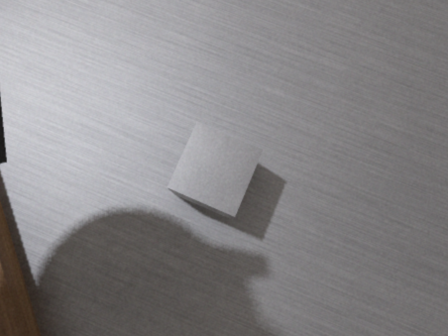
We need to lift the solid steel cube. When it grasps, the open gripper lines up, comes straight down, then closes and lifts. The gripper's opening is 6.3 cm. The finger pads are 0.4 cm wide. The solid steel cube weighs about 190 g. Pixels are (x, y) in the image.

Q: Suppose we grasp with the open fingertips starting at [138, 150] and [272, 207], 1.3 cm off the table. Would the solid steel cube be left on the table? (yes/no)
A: no
